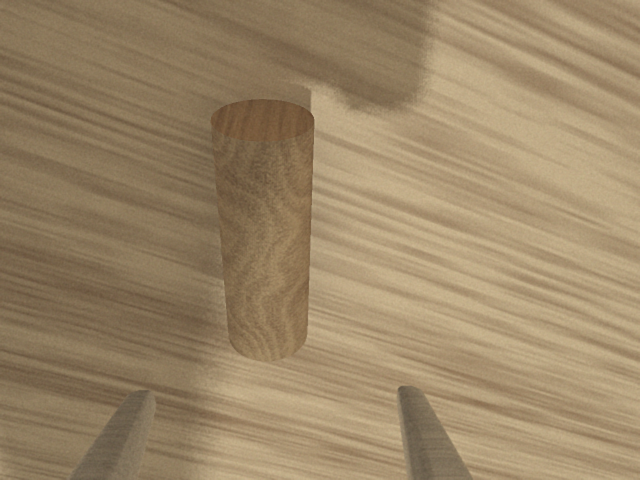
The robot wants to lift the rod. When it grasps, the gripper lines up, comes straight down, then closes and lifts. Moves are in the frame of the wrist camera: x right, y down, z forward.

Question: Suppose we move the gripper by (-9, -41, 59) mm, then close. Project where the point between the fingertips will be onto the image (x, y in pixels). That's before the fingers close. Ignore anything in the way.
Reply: (261, 214)

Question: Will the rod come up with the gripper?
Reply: No
